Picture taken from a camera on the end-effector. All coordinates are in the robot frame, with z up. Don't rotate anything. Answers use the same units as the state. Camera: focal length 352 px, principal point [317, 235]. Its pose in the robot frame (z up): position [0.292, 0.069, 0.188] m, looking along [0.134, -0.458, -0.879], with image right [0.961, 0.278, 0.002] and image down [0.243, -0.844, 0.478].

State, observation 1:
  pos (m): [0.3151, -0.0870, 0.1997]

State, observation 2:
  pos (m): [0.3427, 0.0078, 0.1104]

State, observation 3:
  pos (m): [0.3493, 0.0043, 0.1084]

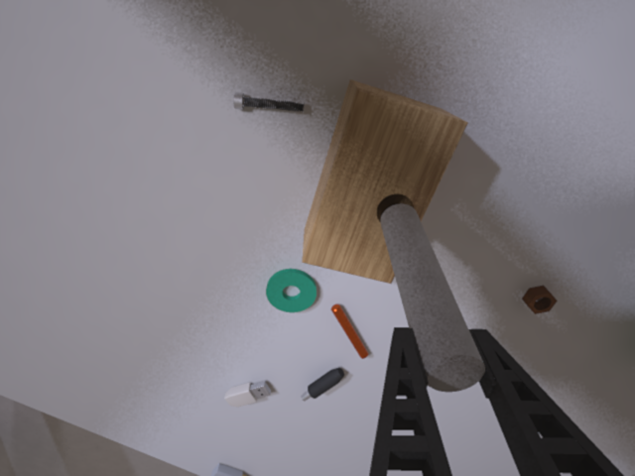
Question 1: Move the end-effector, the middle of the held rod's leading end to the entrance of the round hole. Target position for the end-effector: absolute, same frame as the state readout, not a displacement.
[0.3494, 0.0042, 0.1002]
